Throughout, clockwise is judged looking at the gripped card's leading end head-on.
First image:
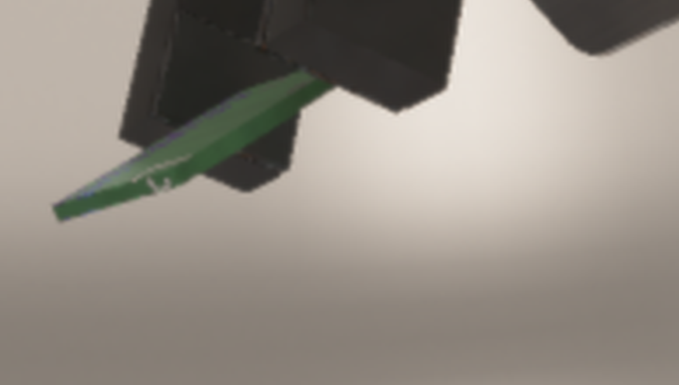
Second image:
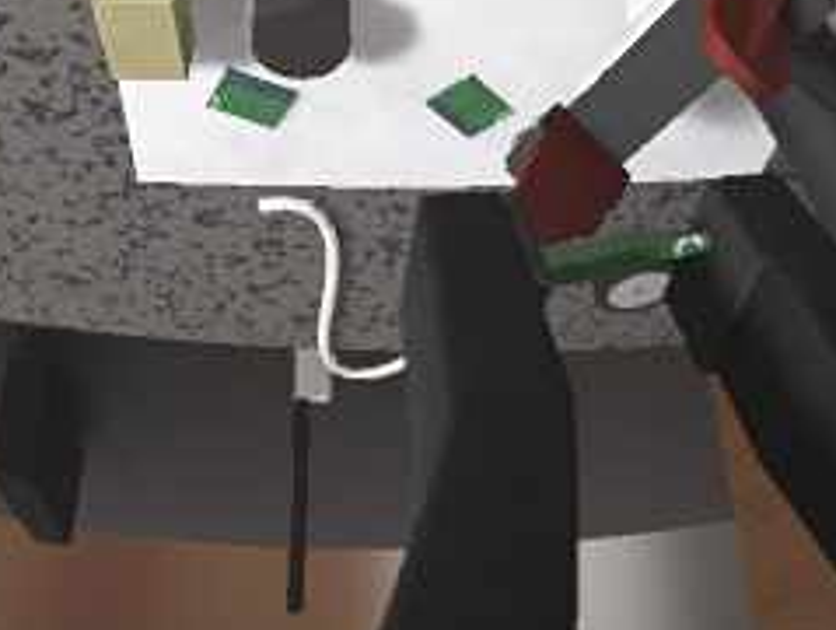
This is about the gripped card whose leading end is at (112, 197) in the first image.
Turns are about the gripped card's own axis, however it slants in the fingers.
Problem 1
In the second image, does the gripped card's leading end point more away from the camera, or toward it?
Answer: away
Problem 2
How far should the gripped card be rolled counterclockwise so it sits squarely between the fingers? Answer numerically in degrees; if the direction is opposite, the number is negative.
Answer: 7
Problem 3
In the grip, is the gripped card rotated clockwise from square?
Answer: yes
